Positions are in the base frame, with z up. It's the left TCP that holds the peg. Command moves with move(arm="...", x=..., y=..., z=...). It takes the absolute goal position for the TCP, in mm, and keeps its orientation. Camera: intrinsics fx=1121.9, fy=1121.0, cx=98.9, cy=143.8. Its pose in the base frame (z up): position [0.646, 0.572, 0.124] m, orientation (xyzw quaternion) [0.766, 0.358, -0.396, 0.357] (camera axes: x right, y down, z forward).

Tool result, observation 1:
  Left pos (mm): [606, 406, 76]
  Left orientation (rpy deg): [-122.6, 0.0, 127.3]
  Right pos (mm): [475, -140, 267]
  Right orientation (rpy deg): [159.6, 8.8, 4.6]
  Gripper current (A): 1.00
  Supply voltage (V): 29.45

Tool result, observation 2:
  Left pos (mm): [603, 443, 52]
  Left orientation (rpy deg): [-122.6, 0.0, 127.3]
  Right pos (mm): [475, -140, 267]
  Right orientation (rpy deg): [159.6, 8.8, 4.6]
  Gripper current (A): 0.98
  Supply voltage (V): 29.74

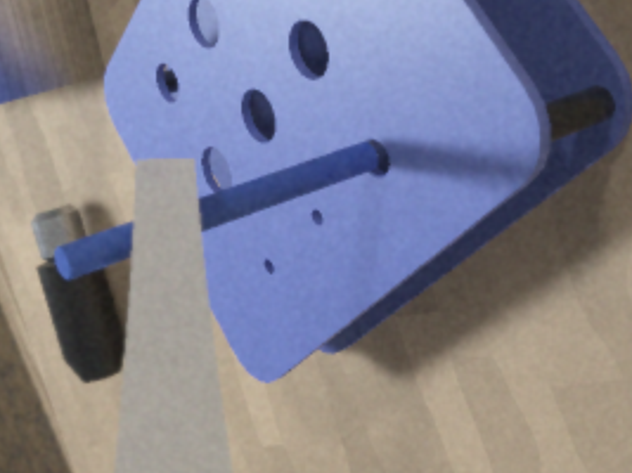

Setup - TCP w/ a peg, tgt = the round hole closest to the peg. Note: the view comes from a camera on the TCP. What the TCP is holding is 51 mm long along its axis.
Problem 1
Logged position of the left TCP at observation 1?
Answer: [606, 406, 76]

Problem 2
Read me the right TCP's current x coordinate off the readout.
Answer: 475 mm
